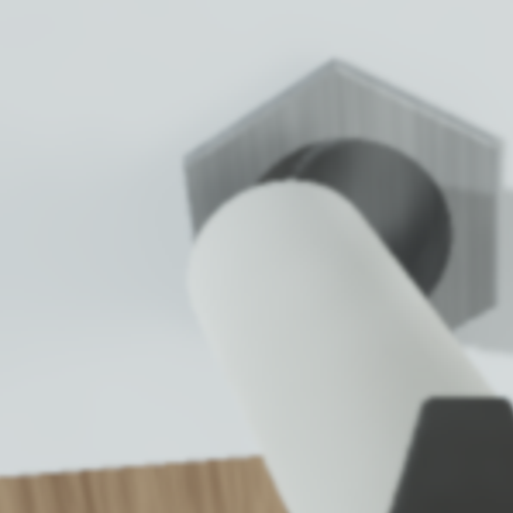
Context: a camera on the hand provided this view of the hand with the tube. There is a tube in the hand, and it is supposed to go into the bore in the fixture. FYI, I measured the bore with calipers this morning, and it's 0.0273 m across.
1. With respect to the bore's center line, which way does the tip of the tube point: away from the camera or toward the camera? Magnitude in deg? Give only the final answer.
Toward, 1°

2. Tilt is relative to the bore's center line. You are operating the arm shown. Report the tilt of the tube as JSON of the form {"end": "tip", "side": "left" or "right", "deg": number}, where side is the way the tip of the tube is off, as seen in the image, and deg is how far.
{"end": "tip", "side": "left", "deg": 13}

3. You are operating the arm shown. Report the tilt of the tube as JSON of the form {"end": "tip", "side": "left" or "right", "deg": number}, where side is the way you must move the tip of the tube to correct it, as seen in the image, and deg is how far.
{"end": "tip", "side": "right", "deg": 13}

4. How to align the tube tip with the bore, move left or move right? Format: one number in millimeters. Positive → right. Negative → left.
8.3

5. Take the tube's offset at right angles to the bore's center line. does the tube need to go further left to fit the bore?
no

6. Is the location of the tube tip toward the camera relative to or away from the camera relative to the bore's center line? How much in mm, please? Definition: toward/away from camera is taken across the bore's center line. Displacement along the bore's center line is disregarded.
Toward, 0.6 mm
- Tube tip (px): (282, 272)
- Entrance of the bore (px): (346, 240)
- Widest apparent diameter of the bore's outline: 213 px
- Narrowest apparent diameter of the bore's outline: 195 px
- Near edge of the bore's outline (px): (337, 138)
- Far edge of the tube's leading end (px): (292, 354)
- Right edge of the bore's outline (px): (452, 230)
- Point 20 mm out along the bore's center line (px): (357, 312)
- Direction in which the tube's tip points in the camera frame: [-0.33, -0.52, 0.78]
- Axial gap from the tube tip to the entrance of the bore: 8.6 mm
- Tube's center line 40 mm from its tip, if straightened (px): (293, 449)
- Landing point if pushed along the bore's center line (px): (281, 242)
